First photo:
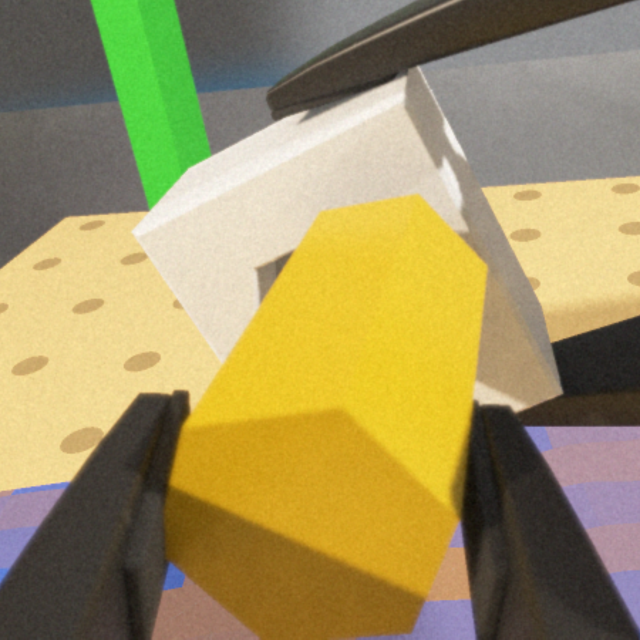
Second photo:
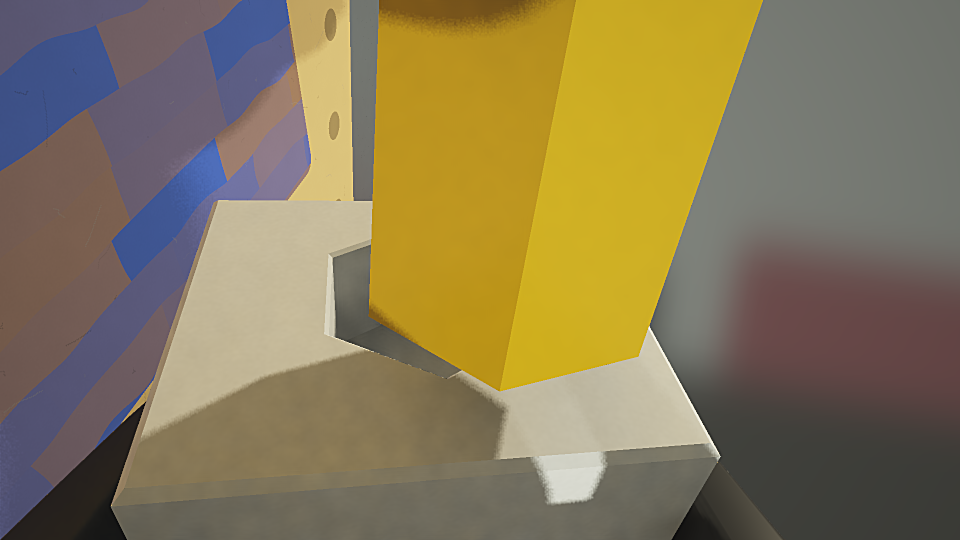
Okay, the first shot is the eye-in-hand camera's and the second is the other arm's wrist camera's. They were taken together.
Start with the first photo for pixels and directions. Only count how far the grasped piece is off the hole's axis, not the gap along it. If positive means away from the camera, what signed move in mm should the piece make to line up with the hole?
+13.4 mm
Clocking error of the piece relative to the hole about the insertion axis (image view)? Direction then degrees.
CW 14 deg
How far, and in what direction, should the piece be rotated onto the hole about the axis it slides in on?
14 degrees counterclockwise
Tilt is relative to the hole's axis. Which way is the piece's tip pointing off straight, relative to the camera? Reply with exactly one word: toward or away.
toward
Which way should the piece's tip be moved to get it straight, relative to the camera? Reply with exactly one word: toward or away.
away
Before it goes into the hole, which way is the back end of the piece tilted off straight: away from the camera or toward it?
The back end is tilted 2° away from the camera.
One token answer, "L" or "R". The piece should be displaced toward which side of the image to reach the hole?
L
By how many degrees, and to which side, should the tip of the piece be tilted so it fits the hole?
5° to the left
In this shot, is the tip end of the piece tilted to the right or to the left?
It's tilted to the right.
